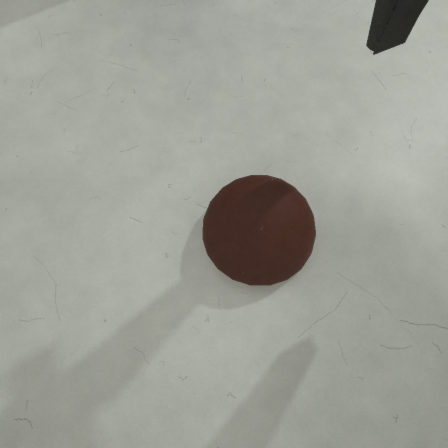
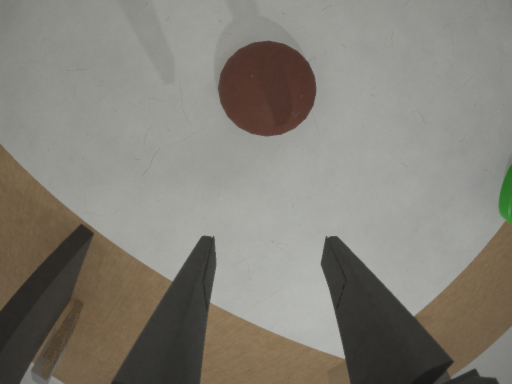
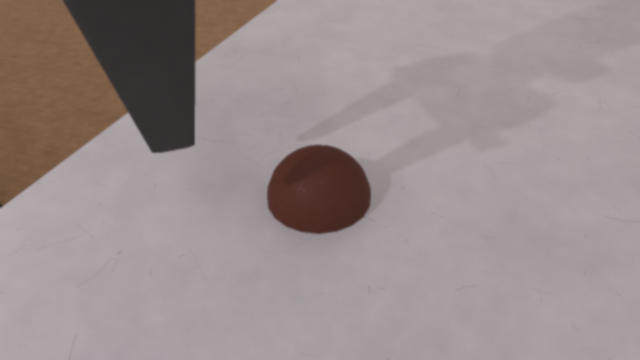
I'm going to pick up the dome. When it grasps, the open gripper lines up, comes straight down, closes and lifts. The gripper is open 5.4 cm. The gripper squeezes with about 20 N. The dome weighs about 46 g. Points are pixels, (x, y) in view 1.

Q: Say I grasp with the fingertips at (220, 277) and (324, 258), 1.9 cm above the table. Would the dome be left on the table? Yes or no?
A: Yes
